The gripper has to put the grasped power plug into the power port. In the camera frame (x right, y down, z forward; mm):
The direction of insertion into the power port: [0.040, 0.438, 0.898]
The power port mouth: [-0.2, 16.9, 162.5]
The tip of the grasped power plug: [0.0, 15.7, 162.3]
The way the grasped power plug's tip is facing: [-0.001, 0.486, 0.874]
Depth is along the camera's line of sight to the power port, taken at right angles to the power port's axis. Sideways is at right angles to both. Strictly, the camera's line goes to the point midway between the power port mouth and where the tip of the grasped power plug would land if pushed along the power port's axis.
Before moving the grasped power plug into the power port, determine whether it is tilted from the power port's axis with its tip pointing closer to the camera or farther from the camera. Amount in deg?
Closer, 3°
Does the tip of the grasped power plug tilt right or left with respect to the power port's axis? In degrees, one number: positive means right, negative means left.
-3
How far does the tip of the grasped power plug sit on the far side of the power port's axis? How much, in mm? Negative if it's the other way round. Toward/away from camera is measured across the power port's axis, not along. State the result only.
1.0
